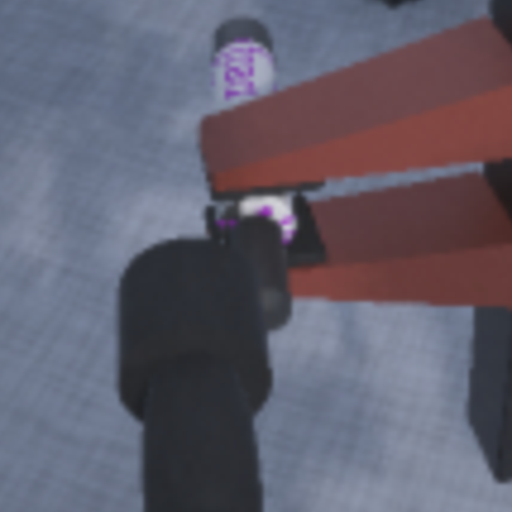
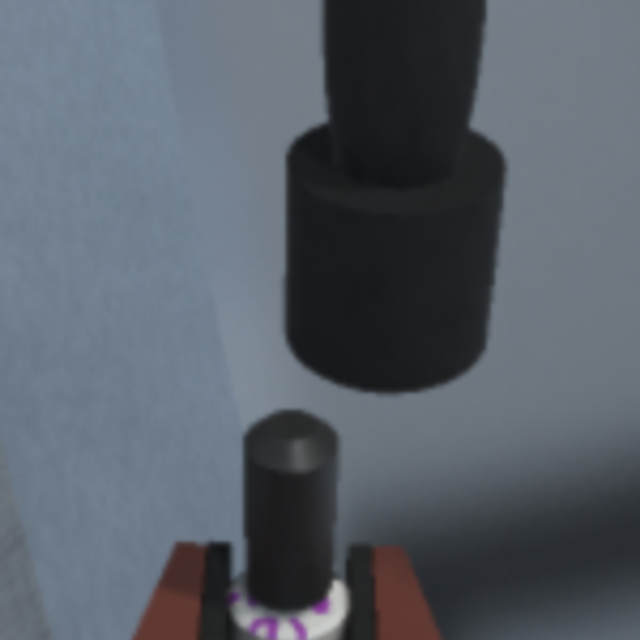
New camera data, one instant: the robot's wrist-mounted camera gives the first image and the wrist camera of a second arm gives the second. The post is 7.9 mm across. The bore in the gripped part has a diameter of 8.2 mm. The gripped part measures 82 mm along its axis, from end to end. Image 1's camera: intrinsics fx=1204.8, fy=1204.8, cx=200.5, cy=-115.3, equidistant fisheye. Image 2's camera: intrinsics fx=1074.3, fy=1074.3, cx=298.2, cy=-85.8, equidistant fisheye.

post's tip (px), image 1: [263, 320]
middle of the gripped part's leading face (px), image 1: [188, 291]
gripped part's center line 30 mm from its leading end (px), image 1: [200, 462]
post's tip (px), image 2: [291, 424]
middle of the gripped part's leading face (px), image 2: [385, 332]
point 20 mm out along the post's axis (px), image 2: [295, 212]
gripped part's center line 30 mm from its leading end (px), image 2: [404, 11]
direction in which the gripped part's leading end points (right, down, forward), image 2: [-0.01, 0.97, 0.25]
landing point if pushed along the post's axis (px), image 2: [383, 361]
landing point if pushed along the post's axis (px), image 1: [188, 276]
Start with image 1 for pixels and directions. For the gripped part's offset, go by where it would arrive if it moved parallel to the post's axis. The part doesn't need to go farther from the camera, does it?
Yes, it does.
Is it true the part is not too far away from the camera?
Yes
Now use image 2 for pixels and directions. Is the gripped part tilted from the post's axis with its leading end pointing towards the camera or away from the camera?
away
